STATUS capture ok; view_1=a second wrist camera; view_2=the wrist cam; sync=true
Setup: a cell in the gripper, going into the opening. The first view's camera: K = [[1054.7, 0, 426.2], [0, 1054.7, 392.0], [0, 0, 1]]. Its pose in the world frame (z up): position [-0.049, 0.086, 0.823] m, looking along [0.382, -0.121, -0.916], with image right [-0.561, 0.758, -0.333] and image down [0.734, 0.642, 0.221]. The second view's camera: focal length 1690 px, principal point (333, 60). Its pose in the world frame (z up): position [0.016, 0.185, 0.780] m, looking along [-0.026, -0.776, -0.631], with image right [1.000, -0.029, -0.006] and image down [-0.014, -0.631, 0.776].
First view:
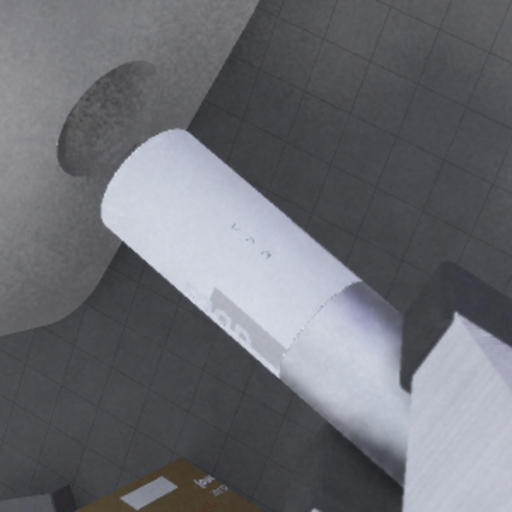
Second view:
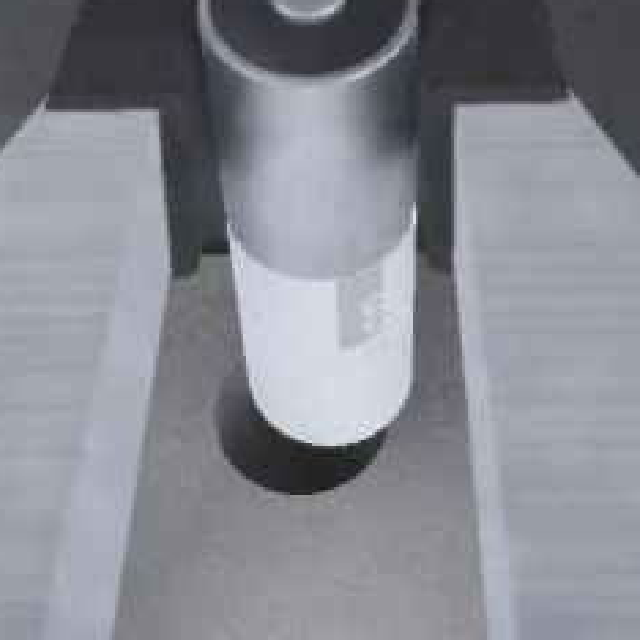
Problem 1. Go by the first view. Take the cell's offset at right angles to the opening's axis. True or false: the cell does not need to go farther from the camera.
True
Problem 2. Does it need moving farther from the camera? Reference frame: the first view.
No.
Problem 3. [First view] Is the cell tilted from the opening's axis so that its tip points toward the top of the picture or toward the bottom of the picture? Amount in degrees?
0 degrees
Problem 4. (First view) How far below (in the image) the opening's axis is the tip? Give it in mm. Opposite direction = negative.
3.2
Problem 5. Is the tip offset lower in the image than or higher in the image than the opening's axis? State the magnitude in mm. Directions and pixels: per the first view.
3.2 mm lower
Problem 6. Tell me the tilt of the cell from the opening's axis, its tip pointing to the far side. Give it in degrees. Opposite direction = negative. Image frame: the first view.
1
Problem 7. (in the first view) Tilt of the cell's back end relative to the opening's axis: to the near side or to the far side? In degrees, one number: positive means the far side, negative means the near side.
-1
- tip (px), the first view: (146, 178)
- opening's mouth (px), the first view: (111, 120)
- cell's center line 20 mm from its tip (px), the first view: (245, 264)
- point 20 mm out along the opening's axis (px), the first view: (211, 204)
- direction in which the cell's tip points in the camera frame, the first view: [-0.75, -0.65, 0.13]
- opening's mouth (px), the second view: (302, 413)
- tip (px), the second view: (330, 371)
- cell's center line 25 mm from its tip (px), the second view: (323, 253)
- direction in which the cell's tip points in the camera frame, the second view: [0.03, 0.62, 0.79]
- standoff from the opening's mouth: 9.3 mm
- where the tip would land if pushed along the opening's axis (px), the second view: (332, 410)
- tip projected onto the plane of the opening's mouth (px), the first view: (101, 140)
